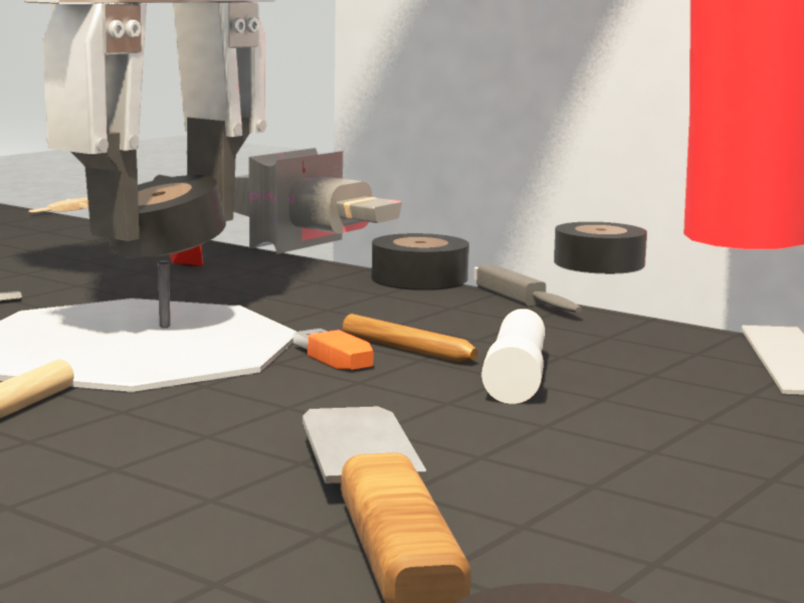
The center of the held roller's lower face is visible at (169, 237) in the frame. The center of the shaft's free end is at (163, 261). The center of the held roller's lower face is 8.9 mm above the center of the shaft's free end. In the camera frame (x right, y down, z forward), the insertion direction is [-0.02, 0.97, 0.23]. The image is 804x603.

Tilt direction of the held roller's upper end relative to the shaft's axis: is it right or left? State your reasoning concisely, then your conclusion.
Bottom at (169, 237)
10 mm back along its center line: (163, 213)
If it were straight, that would be at (168, 211)
The difference has a component of 5.6 px left
At about 2.65 px/mm, that's 5.6 / 2.65 = 2.1 mm
Its upper end leans asin(2.1 / 10) = 12° that way, so its bottom points right
=> Left
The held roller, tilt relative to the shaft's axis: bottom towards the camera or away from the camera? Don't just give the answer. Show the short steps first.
If it were straight, the held roller would be seen about 79° from end-on
It's seen about 74° from end-on
Its upper end leans 79 - 74 = 5° towards the camera, so its bottom points away from the camera
=> Away
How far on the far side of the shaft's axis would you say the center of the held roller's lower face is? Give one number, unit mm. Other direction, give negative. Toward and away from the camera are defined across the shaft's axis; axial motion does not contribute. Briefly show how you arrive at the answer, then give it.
Bottom at (169, 237), shaft at (163, 261)
Gap along the axis ≈ 8.9 mm
Pushed straight on, it lands at (169, 260)
Its miss has a component of 1.2 px away from the camera
Scale that way ≈ 0.53 px/mm
Offset = 1.2 / 0.53 = 2.3 mm
=> 2.3
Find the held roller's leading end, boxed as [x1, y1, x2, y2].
[111, 217, 226, 259]
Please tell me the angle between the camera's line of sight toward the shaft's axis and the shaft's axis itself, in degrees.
78 degrees
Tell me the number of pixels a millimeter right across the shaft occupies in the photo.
2.6
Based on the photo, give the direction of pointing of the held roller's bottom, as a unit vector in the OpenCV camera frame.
[0.17, 0.92, 0.36]
